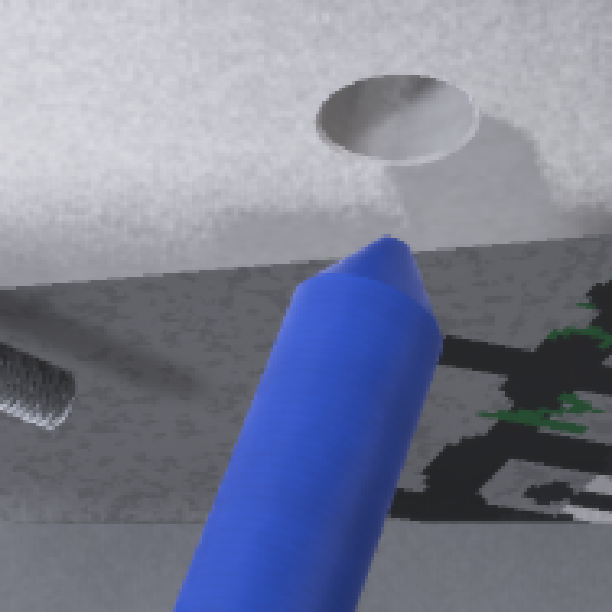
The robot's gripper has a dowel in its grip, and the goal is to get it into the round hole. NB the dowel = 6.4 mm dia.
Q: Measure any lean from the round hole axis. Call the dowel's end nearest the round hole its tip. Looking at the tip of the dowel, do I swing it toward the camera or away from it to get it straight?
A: Toward
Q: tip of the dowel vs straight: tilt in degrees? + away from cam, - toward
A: +5°
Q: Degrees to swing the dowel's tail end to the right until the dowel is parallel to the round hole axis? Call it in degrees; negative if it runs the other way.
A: 19
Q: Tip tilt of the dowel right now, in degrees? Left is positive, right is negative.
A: -19°
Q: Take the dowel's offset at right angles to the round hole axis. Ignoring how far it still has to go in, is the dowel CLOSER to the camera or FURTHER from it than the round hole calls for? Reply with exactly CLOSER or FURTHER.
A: CLOSER
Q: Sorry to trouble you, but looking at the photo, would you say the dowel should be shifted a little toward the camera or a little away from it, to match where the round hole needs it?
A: away
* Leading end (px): (393, 248)
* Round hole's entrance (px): (397, 121)
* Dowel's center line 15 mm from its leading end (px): (281, 563)
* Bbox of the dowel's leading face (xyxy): [375, 236, 412, 260]
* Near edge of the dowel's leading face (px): (393, 237)
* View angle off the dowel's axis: 56°
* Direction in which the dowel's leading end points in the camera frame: [0.33, -0.64, 0.69]
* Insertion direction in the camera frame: [0.00, -0.73, 0.68]
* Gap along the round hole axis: 6.9 mm
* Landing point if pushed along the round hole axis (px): (387, 109)
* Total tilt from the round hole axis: 19°
